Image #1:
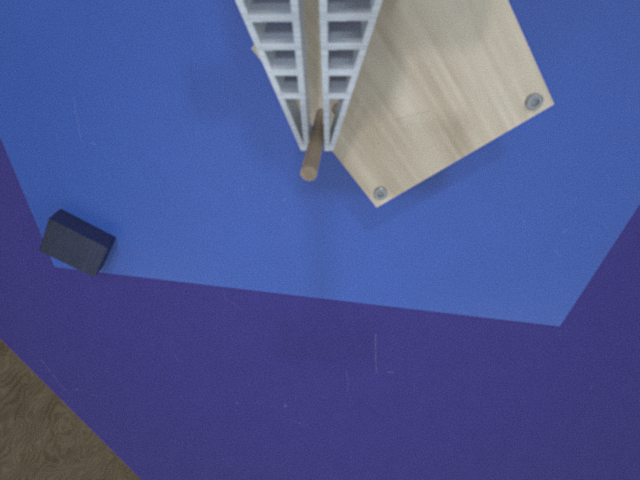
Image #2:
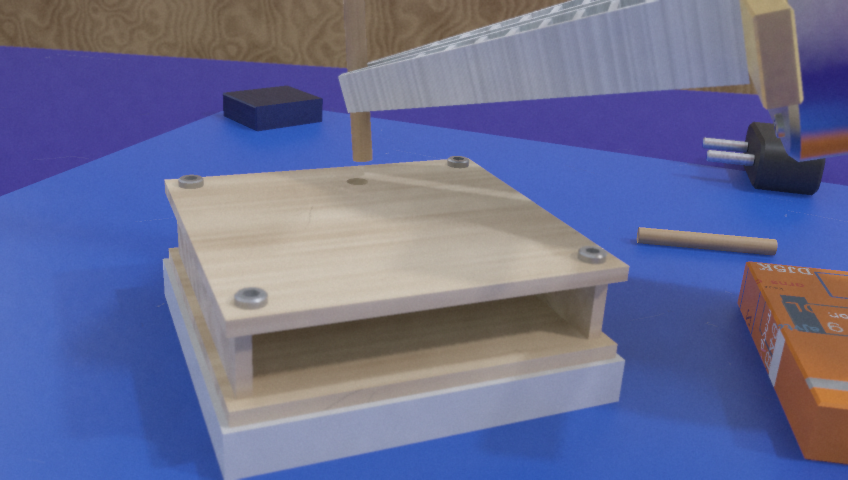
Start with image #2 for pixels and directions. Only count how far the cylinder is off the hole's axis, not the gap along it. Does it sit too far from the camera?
Yes.
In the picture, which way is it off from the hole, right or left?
right
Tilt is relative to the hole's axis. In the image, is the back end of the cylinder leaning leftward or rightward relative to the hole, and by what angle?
Leftward, 5°
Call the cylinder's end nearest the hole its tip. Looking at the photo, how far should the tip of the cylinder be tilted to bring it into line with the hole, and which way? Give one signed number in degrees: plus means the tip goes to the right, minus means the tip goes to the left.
-5°
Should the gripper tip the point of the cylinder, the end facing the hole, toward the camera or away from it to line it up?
Away from it
